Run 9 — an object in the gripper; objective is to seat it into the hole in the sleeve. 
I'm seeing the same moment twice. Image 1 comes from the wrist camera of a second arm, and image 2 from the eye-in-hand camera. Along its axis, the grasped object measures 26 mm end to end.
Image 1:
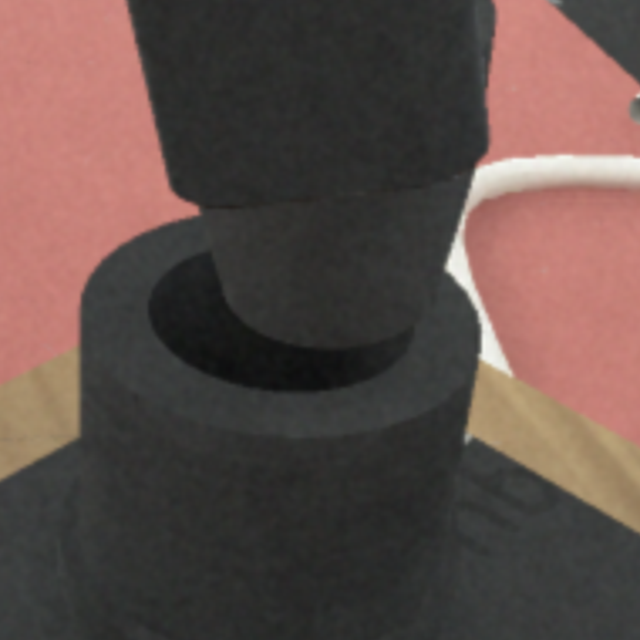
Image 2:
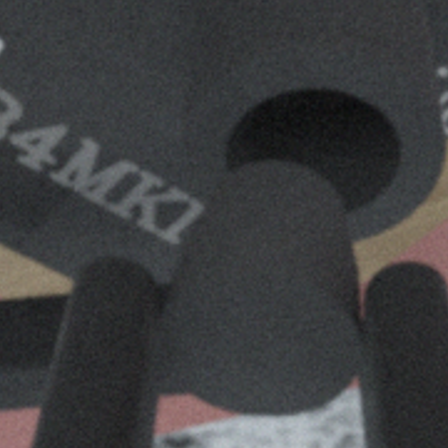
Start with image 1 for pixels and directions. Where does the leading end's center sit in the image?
(330, 279)

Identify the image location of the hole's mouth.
(281, 312)

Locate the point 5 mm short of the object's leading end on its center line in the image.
(330, 232)

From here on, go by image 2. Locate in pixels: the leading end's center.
(276, 215)

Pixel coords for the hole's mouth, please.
(313, 157)

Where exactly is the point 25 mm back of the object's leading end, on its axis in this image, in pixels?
(259, 345)

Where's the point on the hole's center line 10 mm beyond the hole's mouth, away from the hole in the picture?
(314, 208)

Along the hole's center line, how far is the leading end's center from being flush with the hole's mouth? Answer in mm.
7 mm

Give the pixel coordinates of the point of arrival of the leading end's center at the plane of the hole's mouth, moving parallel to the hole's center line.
(276, 179)

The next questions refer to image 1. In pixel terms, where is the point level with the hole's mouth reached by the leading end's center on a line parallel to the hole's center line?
(323, 348)

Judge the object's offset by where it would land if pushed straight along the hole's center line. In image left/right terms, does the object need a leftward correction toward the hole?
Yes

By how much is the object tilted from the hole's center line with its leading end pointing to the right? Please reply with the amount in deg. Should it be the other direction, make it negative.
5

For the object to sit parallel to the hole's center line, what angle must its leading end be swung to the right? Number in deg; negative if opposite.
-5

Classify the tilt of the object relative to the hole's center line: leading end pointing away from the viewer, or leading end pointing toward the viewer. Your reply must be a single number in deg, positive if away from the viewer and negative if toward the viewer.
5

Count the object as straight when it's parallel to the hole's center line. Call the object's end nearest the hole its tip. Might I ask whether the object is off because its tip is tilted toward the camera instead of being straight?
No

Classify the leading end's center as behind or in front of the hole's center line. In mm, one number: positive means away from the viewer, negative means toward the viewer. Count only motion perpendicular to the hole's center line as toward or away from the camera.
-5

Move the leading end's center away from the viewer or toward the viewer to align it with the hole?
away
